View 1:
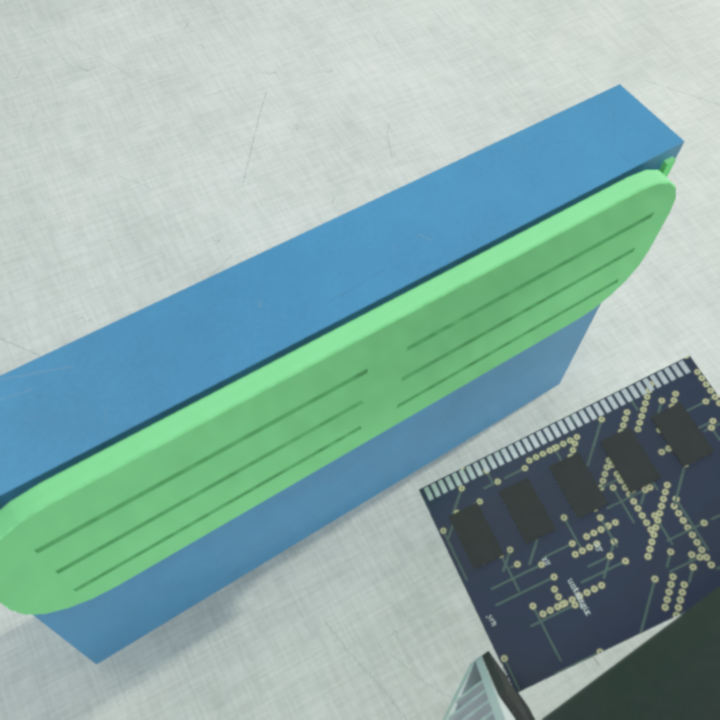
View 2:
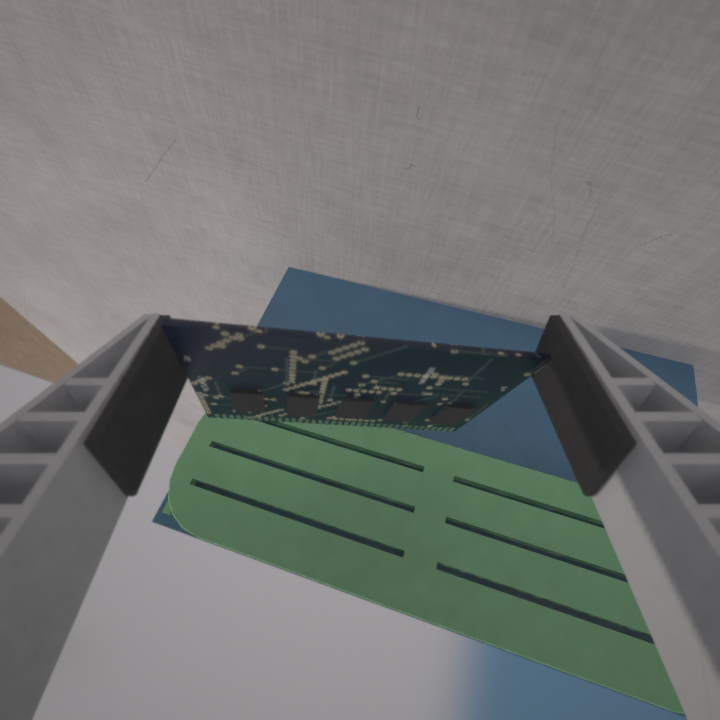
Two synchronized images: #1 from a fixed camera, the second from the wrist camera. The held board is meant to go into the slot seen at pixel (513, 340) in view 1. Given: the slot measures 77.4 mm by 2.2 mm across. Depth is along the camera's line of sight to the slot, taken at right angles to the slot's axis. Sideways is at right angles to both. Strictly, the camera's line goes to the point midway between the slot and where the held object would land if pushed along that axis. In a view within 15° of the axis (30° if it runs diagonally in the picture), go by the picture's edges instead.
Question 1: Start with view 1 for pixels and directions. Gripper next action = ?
Swing the held board's back end 9° right and 5° away from the camera, pivoting on its leading end. Roll it 17° clockwise, as seen from its back end. Shift the held board 6.3 mm right and 5.0 mm away from the camera. Then guide it straight in.
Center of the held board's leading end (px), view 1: (553, 423)
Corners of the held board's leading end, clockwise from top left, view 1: (424, 486), (683, 357), (682, 360), (425, 488)
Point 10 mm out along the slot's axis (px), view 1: (536, 367)
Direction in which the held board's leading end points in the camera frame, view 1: [-0.38, -0.80, 0.46]
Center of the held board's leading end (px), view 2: (337, 422)
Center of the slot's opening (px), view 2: (322, 438)
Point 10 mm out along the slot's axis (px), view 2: (319, 428)
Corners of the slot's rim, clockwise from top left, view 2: (232, 407), (421, 465), (420, 471), (229, 412)
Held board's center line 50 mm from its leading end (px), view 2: (368, 347)
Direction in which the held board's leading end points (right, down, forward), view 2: [-0.17, 0.44, 0.88]
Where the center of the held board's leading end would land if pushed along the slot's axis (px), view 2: (341, 447)
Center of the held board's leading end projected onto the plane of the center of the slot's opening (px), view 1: (491, 350)
